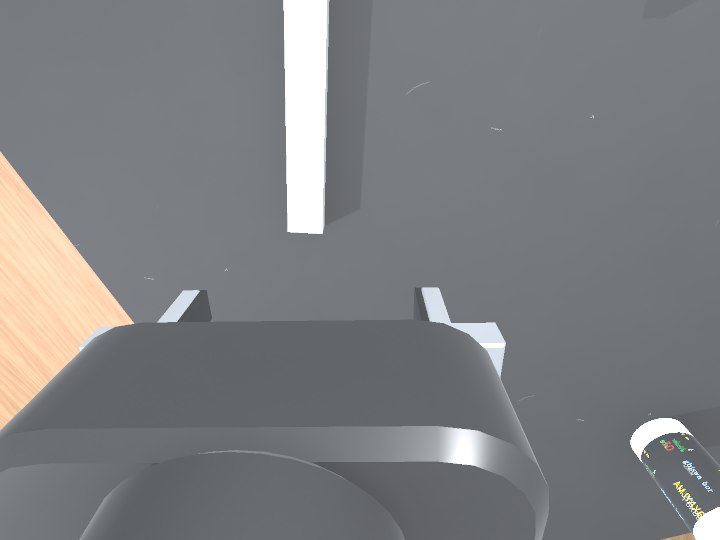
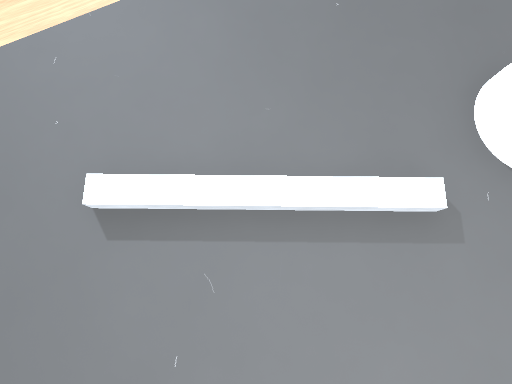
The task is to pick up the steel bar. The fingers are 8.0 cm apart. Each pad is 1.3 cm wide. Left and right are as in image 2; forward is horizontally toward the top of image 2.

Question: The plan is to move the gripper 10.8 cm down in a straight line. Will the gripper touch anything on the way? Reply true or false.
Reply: false
